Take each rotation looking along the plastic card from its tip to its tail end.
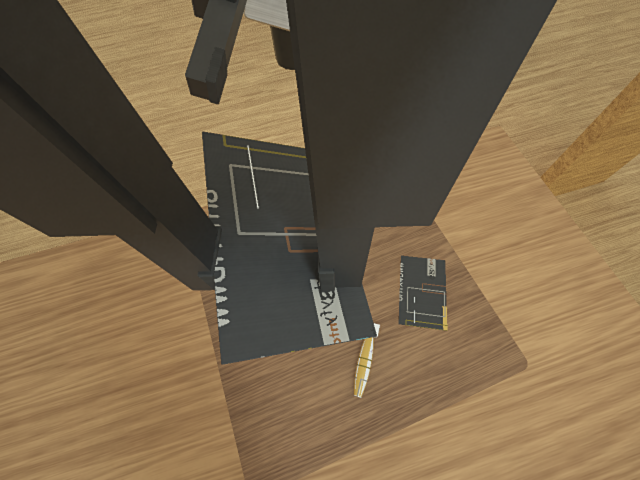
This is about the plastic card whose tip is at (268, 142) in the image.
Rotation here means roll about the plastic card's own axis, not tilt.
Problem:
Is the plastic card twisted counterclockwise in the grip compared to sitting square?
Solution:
yes

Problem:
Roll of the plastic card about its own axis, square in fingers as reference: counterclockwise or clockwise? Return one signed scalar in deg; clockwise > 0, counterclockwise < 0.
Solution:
-28.7
